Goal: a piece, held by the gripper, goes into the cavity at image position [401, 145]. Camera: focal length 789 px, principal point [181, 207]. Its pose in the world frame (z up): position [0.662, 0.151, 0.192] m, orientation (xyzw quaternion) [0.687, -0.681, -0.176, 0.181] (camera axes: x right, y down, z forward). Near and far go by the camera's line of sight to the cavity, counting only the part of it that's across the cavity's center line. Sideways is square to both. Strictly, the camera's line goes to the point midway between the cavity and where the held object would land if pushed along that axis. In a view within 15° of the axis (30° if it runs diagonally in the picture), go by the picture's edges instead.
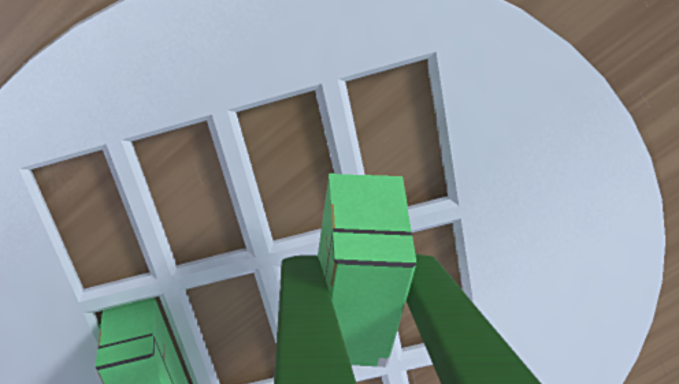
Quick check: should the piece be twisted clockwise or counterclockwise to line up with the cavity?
counterclockwise
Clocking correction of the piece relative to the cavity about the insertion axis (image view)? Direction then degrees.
CCW 16 deg
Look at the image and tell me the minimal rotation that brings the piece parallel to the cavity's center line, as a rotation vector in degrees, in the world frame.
[5, 16, 0]
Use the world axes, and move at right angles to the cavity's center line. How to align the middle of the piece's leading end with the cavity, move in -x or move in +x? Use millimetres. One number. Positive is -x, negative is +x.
-10
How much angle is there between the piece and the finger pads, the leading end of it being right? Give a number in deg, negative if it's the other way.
5
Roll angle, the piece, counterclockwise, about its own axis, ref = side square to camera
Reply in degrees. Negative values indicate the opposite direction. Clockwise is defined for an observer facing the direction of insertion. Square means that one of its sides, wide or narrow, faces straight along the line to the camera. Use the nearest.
-11
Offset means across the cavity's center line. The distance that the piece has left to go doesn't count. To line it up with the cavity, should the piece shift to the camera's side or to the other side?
the camera's side
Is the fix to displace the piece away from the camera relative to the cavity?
No
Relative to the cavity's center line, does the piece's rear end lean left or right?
Left
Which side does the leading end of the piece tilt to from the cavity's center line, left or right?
Right
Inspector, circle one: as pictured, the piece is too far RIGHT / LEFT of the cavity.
Left
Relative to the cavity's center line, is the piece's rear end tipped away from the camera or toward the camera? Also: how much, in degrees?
11 degrees away
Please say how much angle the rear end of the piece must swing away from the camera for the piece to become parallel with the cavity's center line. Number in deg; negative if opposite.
-11
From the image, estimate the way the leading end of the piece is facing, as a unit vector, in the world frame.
[0.27, -0.09, -0.96]
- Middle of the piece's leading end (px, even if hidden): [354, 229]
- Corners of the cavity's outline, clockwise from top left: [346, 83], [429, 60], [451, 202], [375, 221]
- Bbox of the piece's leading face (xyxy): [316, 173, 398, 278]
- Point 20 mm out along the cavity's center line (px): [427, 189]
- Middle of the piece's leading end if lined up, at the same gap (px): [425, 186]
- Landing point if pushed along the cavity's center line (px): [338, 185]
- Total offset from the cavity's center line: 16 mm
